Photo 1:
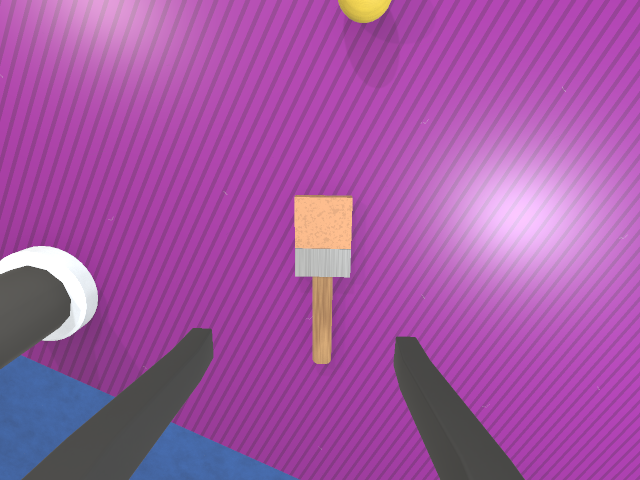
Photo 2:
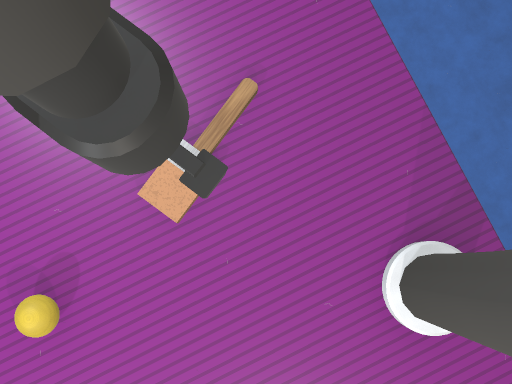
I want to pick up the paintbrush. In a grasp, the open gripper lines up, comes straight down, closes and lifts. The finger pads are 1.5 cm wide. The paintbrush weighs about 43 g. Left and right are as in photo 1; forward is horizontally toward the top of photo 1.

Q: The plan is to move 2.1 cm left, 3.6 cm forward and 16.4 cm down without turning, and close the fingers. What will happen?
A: A finger hits the paintbrush on the way in.

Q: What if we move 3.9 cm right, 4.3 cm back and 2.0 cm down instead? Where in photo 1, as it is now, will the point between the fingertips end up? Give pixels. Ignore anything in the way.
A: (380, 398)

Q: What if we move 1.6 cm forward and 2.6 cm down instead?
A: (306, 290)
